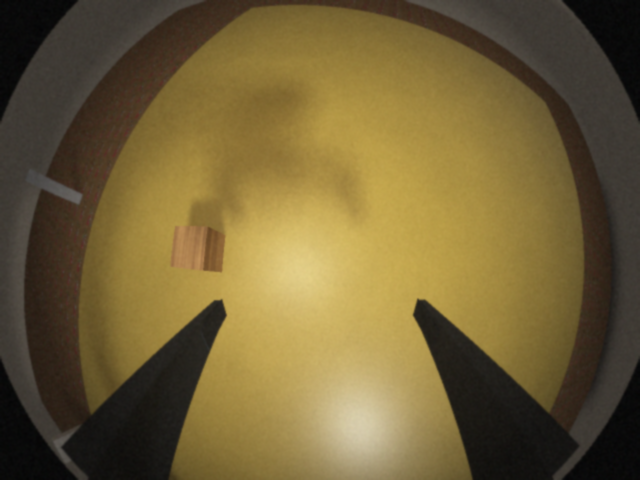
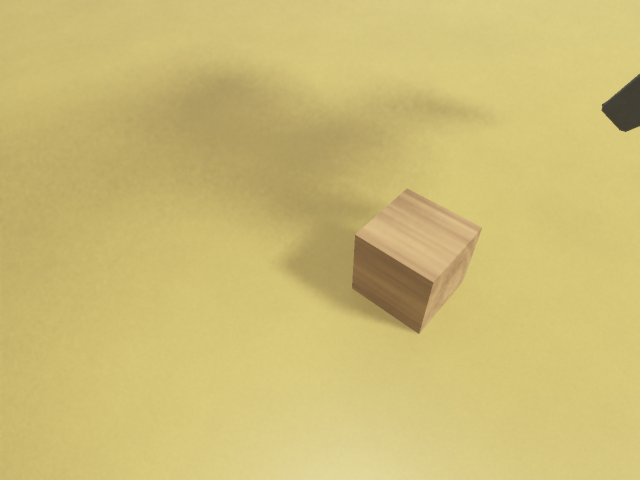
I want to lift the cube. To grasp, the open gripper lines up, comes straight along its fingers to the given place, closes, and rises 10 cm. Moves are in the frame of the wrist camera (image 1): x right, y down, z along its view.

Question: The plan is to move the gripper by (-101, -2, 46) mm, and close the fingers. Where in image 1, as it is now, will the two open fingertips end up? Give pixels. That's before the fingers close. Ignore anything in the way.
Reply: (150, 276) and (246, 284)

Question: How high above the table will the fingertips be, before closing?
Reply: 23 mm

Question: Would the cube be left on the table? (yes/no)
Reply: yes

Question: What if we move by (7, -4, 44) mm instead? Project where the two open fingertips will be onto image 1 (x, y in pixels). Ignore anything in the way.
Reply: (260, 283) and (398, 282)

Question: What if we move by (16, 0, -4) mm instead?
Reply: (251, 312) and (445, 306)

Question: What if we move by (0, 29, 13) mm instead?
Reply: (238, 346) and (400, 345)

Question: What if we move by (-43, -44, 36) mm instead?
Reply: (192, 226) and (328, 223)
